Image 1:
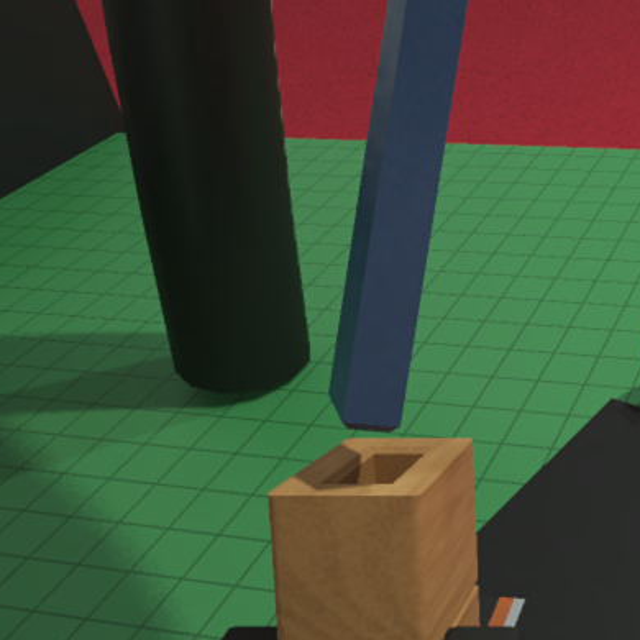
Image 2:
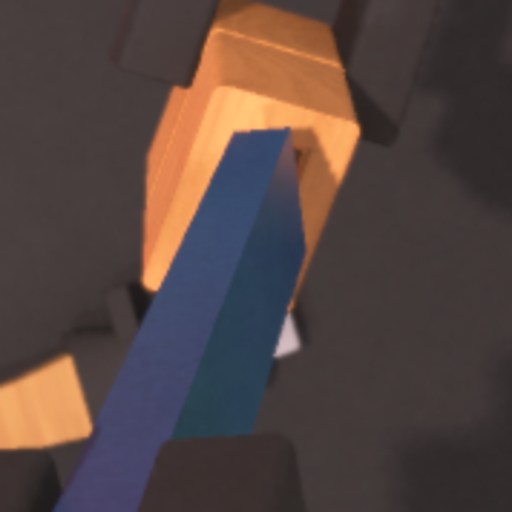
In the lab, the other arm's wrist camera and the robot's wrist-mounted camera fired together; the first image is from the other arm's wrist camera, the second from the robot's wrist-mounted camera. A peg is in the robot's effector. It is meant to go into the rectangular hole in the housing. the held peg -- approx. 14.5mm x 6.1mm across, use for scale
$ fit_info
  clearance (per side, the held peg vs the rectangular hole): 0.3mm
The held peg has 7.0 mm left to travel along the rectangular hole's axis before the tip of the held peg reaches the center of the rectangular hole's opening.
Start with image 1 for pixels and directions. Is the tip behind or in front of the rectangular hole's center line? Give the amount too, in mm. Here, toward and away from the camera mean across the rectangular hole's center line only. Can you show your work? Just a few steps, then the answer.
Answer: Image 1: tip at (361, 417), rectangular hole at (380, 463)
Image 2: tip at (271, 188), rectangular hole at (251, 205)
Let g be the gap along the axis, d the offset away from image 1's camera, and s the offset to the right in image 1
s ≈ -1.8 mm
In image 1 it looks 5.5 mm out along the axis: 0.97 g + 0.26 d = 5.5
In image 2 it looks -1.5 mm out along the axis: 0.4 g + 0.91 d - 0.08 s = -1.5
Solving: g = 7.0 mm, d = -4.9 mm
Answer: In front, 4.9 mm

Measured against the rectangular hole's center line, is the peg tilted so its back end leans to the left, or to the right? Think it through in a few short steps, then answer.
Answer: Tip at (361, 417)
30 mm back along its center line: (402, 155)
If it were straight, that would be at (347, 149)
The difference has a component of 54.9 px to the right
At about 9.54 px/mm, that's 54.9 / 9.54 = 5.8 mm
Its back end leans asin(5.8 / 30) = 11° that way, so its tip points to the left
Answer: Right

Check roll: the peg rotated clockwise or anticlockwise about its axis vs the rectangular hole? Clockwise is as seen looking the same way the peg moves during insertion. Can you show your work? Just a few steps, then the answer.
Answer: Across its tip, its midline runs from (341, 415) to (381, 418)
Matched to the rectangular hole, that would run from (342, 413) to (380, 420)
So it's rolled about 26° anticlockwise
Answer: Anticlockwise

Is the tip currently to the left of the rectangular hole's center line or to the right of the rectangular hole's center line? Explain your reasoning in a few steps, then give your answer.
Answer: Tip at (361, 417), rectangular hole at (380, 463)
Gap along the axis ≈ 7.0 mm
Pushed straight in, it lands at (364, 476)
Its miss has a component of 16.1 px to the left
Scale that way ≈ 8.99 px/mm
Offset = 16.1 / 8.99 = 1.8 mm
Answer: Left
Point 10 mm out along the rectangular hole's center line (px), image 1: (376, 382)
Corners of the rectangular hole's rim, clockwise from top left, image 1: (329, 482), (373, 447), (425, 447), (387, 482)
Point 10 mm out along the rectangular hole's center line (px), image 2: (255, 242)
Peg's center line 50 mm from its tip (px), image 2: (179, 430)
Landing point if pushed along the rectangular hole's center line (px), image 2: (268, 164)
